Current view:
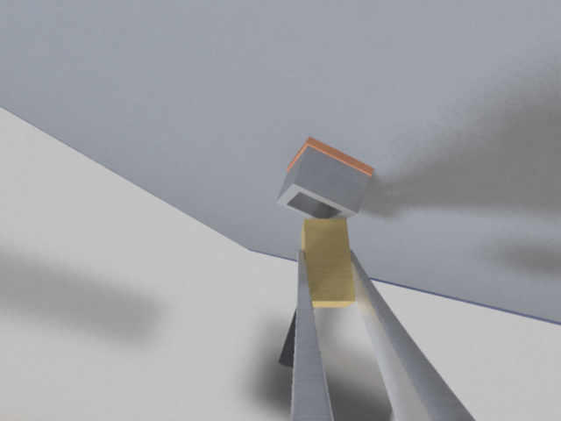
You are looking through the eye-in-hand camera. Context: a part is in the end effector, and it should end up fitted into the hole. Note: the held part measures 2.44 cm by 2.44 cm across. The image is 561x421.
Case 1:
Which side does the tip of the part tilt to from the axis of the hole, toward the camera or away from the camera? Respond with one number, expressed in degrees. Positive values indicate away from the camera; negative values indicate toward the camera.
7
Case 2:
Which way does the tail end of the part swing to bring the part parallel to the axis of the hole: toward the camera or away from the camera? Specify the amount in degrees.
away, 7°
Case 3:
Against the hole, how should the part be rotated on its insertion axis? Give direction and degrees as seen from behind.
Clockwise 17°
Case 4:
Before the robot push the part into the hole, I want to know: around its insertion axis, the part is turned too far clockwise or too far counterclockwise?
Too far counterclockwise
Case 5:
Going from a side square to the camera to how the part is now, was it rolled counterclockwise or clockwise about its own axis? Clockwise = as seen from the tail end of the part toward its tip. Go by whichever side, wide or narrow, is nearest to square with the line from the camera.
clockwise
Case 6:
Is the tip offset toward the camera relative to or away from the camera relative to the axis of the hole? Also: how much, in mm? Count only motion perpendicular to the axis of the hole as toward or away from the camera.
away, 9 mm
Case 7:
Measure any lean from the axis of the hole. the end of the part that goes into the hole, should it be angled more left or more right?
right
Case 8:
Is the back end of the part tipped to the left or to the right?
right
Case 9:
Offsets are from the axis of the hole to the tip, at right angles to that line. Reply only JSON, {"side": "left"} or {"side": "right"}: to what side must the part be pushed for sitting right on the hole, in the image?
{"side": "left"}
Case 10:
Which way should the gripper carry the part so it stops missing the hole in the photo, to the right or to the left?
It should carry it to the left.
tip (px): [322, 227]
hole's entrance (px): [312, 207]
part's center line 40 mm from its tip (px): [327, 294]
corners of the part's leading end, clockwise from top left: [303, 218], [346, 218], [338, 234], [301, 234]
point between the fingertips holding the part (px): [324, 257]
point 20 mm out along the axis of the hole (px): [302, 238]
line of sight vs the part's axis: 68°
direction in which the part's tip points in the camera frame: [0.00, -0.90, 0.44]
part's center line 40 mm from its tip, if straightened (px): [301, 290]
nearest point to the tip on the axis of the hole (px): [309, 217]
